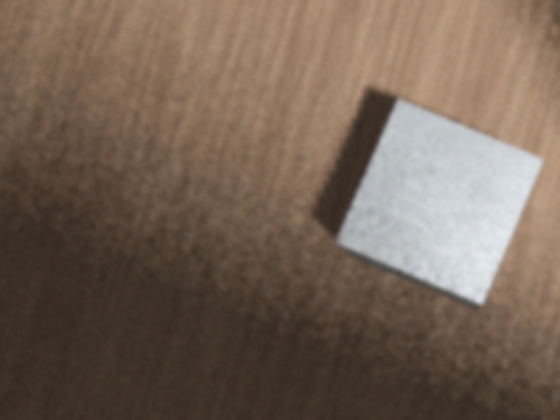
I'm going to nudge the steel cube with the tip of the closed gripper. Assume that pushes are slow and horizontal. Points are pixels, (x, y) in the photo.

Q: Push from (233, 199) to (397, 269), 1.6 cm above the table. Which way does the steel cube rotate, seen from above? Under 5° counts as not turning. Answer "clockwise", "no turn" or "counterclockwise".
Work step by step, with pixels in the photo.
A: In the photo, it goes mostly right.
The center of mass is at (440, 212).
The push's line passes below the center of mass.
Pushing right, below the center of mass, turns it counterclockwise.
Answer: counterclockwise
